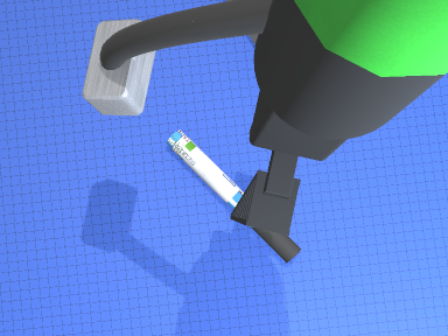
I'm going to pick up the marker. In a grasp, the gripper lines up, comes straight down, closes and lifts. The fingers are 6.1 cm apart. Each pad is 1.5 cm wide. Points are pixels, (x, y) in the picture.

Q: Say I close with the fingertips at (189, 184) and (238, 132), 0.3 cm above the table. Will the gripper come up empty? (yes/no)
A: no
